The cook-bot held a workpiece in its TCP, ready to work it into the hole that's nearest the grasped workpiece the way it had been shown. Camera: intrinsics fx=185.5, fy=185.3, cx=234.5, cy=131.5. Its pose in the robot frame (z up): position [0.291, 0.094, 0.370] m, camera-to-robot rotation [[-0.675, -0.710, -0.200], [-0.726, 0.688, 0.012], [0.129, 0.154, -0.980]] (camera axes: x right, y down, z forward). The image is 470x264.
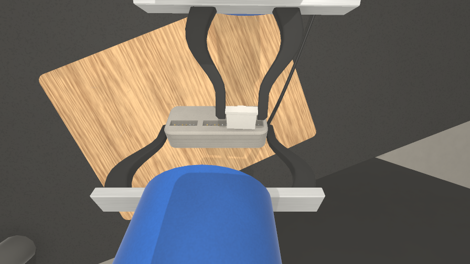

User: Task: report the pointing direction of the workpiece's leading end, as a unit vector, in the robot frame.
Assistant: [-0.61, 0.46, -0.65]
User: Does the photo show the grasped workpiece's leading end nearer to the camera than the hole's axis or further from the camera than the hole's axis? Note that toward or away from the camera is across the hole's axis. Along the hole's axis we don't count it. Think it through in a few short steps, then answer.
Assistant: Leading end at (240, 126), hole at (249, 123)
Gap along the axis ≈ 0.7 mm
Pushed straight in, it lands at (240, 127)
Its miss has a component of 4.5 px nearer to the camera
Scale that way ≈ 0.92 px/mm
Offset = 4.5 / 0.92 = 4.9 mm
Answer: Nearer
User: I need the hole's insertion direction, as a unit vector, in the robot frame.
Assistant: [-0.63, 0.47, -0.62]
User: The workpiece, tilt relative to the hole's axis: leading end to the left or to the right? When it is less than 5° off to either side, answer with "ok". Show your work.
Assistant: Leading end at (240, 126)
10 mm back along its center line: (241, 117)
If it were straight, that would be at (241, 116)
The difference has a component of 0.1 px to the right
At about 1.38 px/mm, that's 0.1 / 1.38 = 0.1 mm
Its rear end leans asin(0.1 / 10) = 1° that way, so its leading end points to the left
Answer: ok
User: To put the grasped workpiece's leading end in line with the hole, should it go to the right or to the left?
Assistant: Right
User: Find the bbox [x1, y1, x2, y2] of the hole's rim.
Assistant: [235, 120, 263, 125]
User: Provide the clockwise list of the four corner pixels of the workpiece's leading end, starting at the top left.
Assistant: (227, 123), (254, 124), (254, 129), (227, 128)
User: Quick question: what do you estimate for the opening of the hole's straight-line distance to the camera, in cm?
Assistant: 14.6 cm
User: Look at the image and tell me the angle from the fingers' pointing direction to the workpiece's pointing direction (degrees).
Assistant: 32°
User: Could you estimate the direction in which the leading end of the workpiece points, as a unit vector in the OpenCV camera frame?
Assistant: [0.00, 0.65, 0.76]
